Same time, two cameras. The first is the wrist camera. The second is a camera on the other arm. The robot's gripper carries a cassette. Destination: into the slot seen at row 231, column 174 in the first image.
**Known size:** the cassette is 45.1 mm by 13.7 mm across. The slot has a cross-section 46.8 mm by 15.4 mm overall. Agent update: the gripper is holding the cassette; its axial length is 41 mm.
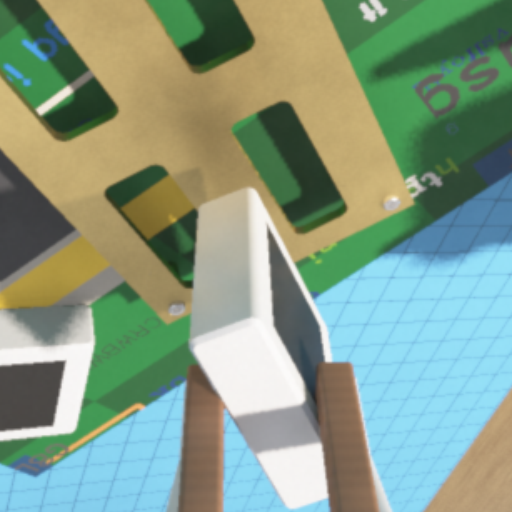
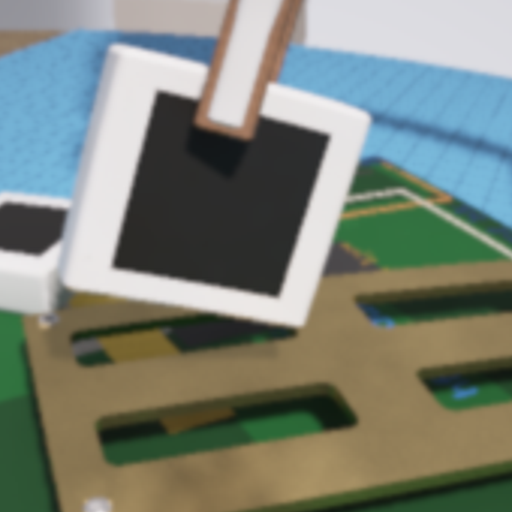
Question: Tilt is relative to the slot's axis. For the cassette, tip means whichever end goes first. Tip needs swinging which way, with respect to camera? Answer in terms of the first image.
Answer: Toward the camera.
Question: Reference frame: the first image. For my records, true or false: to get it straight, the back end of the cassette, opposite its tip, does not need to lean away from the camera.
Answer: False
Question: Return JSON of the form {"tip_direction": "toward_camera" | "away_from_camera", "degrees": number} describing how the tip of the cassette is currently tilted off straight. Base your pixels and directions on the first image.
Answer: {"tip_direction": "away_from_camera", "degrees": 15.6}
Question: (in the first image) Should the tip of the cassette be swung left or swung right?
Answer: It should be swung left.
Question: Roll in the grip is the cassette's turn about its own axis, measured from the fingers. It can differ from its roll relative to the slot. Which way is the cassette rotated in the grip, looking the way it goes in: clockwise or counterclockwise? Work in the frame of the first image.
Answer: counterclockwise
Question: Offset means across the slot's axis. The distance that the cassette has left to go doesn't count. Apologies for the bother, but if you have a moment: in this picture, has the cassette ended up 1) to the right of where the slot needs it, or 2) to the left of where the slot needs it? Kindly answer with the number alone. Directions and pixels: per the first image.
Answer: 1
